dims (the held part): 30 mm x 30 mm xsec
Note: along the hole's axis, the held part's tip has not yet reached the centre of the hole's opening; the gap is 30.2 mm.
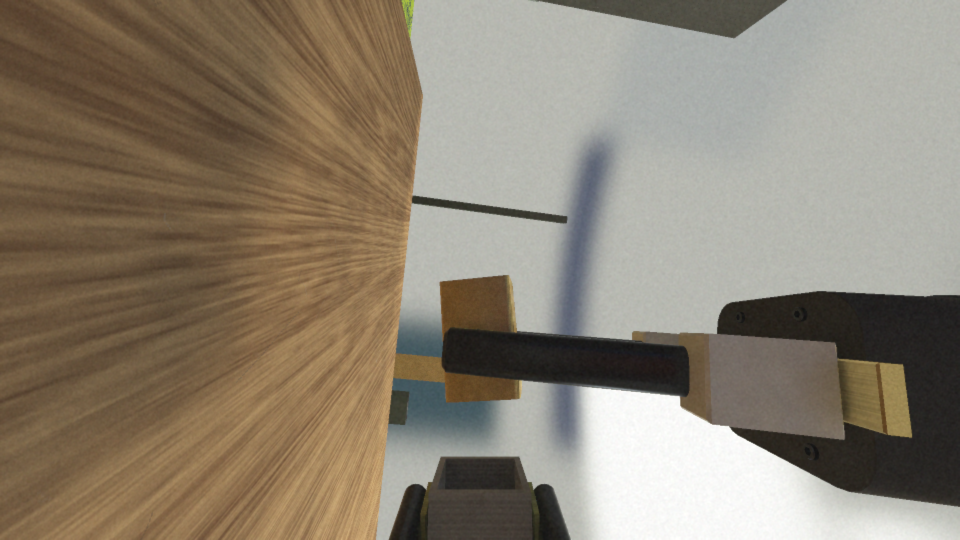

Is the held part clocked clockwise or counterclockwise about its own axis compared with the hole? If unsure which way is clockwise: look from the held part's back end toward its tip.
Clockwise
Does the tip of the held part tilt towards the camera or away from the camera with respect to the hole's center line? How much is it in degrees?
1° away
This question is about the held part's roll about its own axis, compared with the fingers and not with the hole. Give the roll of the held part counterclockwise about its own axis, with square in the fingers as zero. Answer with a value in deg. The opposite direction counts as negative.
0
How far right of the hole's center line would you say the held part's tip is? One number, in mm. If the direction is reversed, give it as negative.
+3.0
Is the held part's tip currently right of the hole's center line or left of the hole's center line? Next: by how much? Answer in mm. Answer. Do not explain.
3.0 mm right
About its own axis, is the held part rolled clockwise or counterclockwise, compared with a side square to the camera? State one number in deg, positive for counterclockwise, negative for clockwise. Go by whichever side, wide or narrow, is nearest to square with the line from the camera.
-8
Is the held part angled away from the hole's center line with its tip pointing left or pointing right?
Right
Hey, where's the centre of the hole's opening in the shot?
(480, 472)
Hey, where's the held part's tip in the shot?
(486, 393)
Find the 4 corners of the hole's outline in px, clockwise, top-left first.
(445, 458), (514, 458), (523, 489), (436, 489)
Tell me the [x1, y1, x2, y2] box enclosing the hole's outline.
[436, 458, 523, 489]
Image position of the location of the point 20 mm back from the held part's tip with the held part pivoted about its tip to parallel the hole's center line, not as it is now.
(486, 346)
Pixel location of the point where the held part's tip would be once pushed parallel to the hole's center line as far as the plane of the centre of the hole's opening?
(487, 470)
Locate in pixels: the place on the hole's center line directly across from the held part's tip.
(480, 394)
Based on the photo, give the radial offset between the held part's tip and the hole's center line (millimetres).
3.7
